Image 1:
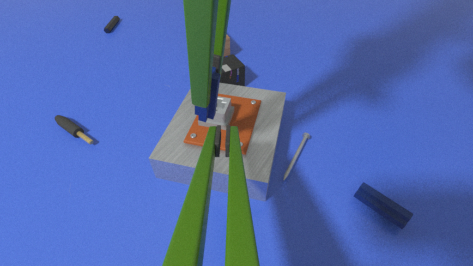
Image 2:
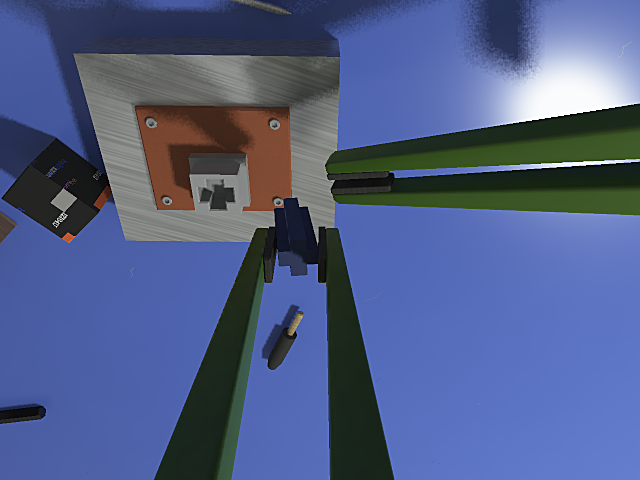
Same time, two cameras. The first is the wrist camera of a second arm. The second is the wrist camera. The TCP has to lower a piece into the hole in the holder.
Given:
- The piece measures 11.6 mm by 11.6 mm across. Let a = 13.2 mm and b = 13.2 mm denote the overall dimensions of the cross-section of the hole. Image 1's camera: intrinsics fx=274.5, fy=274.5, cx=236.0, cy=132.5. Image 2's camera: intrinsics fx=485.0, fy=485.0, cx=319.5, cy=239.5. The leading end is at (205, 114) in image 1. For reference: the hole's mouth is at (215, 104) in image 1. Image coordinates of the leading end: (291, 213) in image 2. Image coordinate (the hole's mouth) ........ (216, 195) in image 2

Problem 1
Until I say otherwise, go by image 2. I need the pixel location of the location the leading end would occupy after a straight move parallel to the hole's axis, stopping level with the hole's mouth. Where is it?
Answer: (293, 188)
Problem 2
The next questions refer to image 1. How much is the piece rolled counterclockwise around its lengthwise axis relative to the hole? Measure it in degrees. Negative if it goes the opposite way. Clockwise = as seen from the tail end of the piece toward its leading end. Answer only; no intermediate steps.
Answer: 1
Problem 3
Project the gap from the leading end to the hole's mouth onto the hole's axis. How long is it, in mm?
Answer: 17 mm
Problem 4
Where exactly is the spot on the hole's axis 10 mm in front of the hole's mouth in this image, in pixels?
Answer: (215, 92)
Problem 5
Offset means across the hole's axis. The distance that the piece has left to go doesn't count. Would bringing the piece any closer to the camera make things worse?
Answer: Yes
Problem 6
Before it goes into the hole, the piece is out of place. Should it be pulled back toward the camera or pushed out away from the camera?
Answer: Pushed out
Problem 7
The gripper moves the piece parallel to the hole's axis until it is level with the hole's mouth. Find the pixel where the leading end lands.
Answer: (207, 133)
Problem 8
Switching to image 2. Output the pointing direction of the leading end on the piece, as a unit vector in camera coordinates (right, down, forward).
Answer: [-0.12, -0.43, 0.89]
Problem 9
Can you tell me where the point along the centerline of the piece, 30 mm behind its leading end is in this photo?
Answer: (298, 253)
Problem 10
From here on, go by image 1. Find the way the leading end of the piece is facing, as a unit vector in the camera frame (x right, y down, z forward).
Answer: [-0.14, 0.56, 0.82]
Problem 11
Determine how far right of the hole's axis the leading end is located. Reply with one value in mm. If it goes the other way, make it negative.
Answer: -8
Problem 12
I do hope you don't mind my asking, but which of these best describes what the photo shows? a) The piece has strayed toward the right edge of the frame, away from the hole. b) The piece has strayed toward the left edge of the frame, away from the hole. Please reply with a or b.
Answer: b
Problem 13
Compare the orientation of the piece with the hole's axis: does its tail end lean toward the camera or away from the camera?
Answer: toward
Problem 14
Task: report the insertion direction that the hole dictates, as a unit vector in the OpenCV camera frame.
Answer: [0.00, 0.69, 0.72]
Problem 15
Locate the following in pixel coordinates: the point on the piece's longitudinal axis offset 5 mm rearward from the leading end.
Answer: (205, 108)
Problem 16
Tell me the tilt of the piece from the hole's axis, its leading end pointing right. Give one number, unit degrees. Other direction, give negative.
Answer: -7
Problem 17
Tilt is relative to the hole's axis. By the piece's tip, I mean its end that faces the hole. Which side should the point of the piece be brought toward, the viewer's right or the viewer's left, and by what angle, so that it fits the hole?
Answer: The viewer's right, 7°
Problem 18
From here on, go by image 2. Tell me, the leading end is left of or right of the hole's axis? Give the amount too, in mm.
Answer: right, 28 mm
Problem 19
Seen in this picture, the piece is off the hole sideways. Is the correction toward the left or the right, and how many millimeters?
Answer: Toward the left, 28 mm
